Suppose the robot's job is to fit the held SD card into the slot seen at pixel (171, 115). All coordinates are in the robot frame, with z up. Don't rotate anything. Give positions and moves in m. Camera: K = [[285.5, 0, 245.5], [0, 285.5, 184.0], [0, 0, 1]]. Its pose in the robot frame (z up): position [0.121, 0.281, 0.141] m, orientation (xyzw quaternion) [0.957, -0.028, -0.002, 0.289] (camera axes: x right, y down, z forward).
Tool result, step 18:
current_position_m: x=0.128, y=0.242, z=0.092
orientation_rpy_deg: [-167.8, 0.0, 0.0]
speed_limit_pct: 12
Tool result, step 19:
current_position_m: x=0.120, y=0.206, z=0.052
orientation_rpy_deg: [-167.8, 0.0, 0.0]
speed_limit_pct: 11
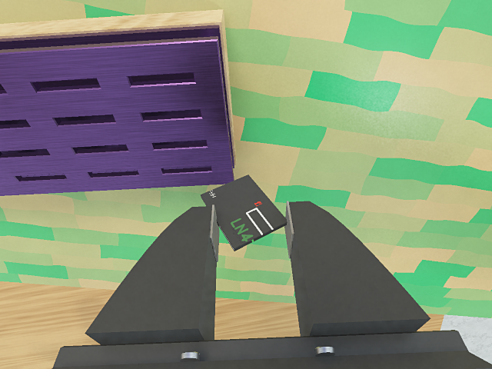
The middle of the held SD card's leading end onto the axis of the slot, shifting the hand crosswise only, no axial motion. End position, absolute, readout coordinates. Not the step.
x=0.099, y=0.231, z=0.057

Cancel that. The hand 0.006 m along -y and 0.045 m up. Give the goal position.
x=0.120, y=0.200, z=0.097

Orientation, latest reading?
[-167.8, 0.0, 0.0]
